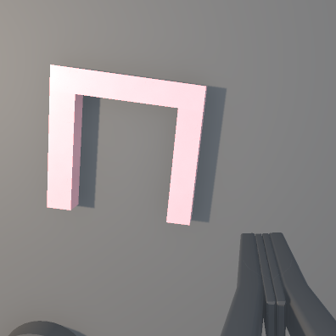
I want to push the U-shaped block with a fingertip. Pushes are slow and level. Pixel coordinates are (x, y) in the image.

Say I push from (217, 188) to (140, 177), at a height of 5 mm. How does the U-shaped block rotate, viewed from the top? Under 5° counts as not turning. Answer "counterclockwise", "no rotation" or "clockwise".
clockwise

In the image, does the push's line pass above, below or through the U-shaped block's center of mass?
Below it

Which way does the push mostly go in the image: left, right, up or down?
left
